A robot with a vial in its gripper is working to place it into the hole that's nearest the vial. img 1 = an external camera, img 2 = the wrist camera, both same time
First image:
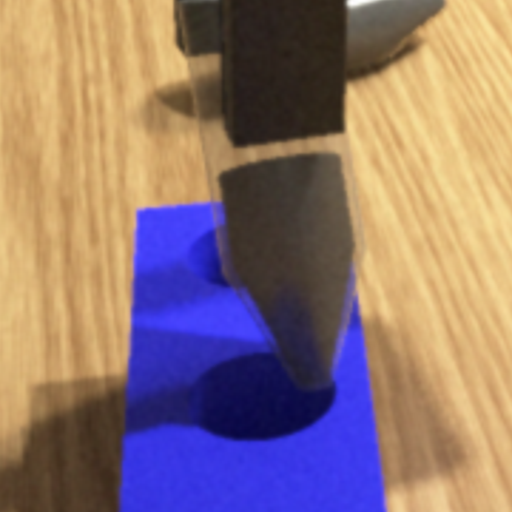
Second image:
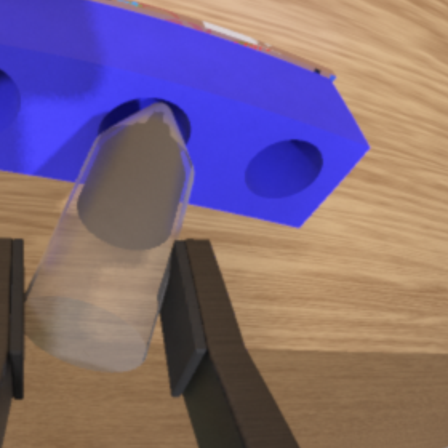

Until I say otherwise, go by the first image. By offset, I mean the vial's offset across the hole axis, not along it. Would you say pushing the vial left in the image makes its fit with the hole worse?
No

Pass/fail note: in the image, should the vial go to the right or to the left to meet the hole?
To the left

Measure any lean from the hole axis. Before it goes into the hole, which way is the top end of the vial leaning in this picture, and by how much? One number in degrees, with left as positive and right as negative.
4.2°

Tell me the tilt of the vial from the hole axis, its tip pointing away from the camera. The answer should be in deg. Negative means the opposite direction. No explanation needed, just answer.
-20.2

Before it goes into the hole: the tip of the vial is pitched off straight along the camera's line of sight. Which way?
Toward the lens

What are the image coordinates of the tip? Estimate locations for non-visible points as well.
(315, 385)

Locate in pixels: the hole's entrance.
(261, 395)

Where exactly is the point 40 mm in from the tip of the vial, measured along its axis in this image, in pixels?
(280, 172)

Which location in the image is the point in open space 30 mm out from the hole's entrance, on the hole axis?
(247, 255)

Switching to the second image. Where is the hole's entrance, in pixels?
(144, 134)

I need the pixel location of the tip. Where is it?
(159, 112)

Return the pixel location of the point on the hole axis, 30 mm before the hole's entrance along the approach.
(160, 212)

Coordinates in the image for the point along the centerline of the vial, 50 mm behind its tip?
(113, 245)

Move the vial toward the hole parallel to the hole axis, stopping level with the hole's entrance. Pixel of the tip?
(159, 109)

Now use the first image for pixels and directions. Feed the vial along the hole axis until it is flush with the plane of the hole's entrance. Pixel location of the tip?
(315, 391)

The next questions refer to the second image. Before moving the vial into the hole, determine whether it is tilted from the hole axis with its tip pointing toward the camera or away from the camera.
Away

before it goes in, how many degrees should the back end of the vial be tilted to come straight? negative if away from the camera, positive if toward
-7.2°
